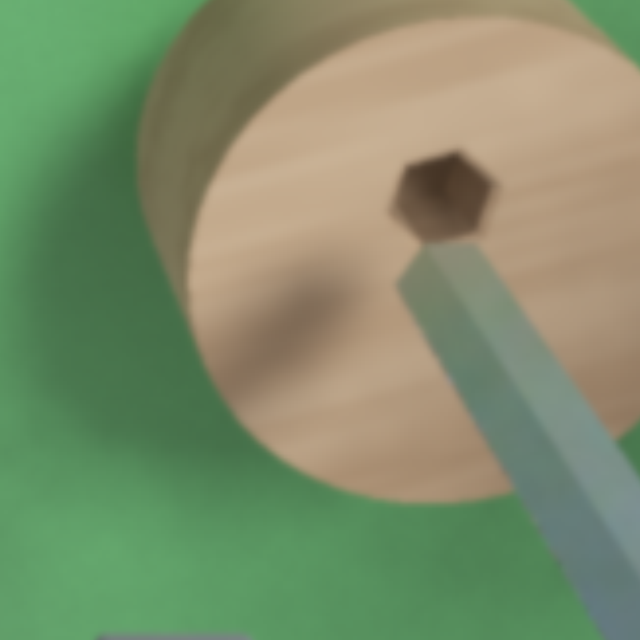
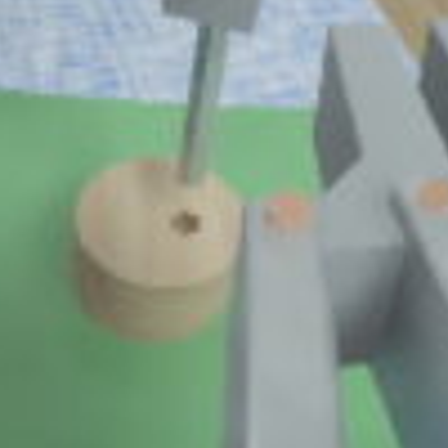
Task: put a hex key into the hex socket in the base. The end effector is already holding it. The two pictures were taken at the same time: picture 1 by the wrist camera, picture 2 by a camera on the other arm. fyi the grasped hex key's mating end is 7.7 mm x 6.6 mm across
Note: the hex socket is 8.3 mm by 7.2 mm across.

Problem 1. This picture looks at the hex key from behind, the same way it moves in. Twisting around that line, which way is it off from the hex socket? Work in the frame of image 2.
Clockwise.
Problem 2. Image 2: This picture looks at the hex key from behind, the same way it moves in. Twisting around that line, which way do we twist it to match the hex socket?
Counterclockwise.
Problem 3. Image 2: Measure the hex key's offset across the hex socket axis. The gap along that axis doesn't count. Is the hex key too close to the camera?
No.
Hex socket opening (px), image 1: x=442, y=202
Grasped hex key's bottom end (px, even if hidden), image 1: x=444, y=281
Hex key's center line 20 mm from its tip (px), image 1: x=531, y=416
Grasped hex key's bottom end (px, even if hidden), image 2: x=191, y=178
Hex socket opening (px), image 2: x=185, y=221
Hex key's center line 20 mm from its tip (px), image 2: x=200, y=121
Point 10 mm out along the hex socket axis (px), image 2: x=190, y=195
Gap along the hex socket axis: 12.3 mm
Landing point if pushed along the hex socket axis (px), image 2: x=184, y=210
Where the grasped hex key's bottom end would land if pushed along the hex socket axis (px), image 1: x=400, y=214
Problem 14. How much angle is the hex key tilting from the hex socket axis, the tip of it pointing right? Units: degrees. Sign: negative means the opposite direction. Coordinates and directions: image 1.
0
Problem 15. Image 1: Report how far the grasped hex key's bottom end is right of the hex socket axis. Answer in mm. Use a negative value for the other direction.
-3.2
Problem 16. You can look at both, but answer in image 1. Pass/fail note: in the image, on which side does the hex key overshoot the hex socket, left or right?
Left
